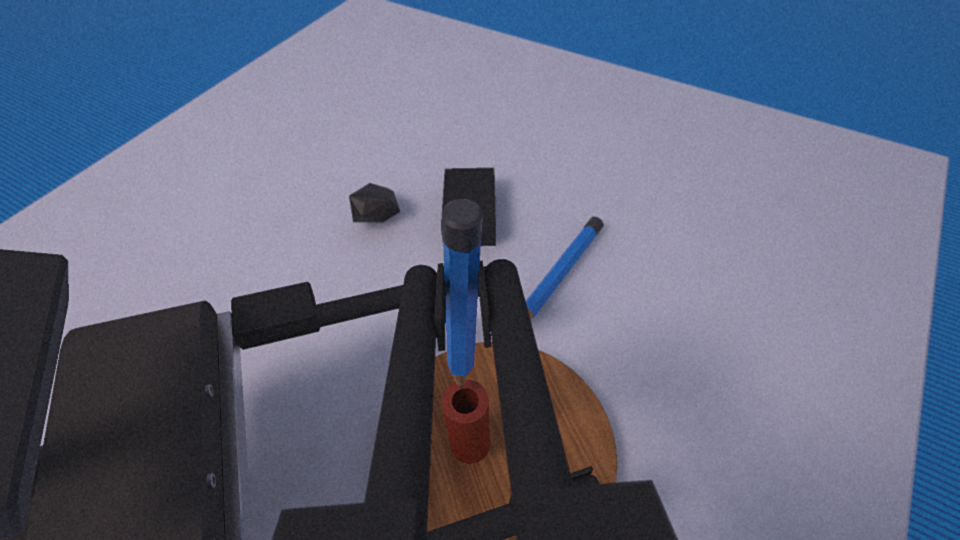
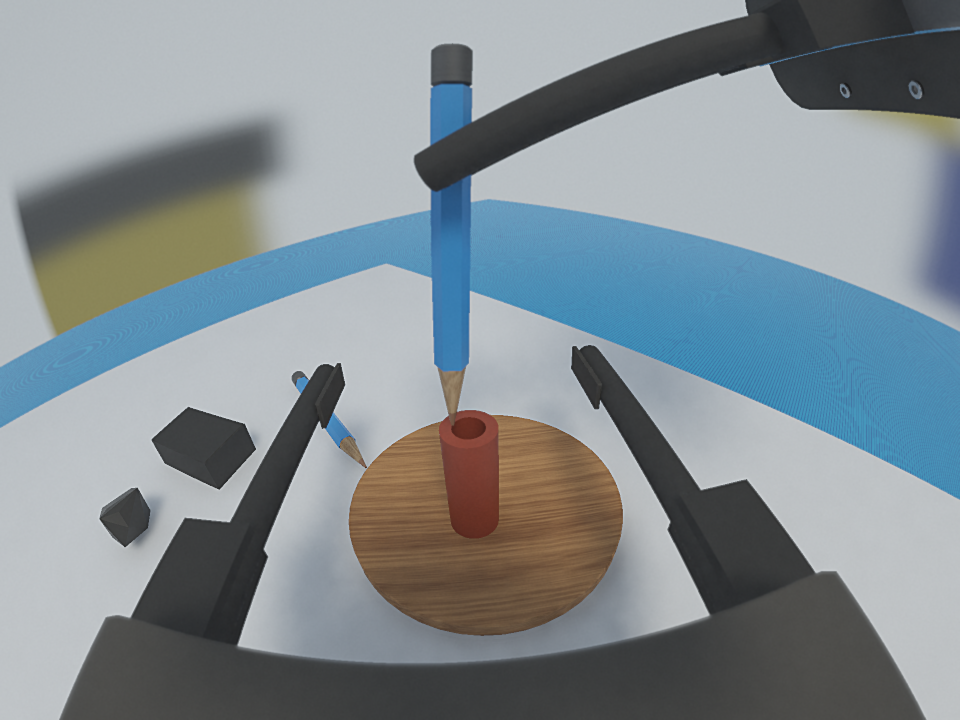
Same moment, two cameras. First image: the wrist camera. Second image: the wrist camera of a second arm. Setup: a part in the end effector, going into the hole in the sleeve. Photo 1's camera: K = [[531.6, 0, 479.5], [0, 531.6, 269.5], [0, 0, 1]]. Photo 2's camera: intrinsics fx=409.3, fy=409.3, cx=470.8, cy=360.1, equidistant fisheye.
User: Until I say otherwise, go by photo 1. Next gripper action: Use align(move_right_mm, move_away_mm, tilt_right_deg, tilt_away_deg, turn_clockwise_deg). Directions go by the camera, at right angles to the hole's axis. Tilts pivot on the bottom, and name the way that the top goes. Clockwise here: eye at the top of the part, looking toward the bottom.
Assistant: align(1.4, -5.0, -3, 3, 0)
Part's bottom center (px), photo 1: (460, 388)
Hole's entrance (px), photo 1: (465, 400)
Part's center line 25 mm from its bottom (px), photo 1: (460, 362)
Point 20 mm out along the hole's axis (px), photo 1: (462, 379)
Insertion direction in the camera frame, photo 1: [0.03, 0.62, 0.79]
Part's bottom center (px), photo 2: (452, 424)
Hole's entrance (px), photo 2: (468, 428)
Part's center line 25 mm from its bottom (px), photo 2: (451, 357)
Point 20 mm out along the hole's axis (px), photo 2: (465, 378)
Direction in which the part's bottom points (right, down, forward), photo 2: [-0.01, 0.88, 0.47]
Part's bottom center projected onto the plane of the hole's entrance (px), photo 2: (453, 429)
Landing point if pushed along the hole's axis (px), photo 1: (460, 390)
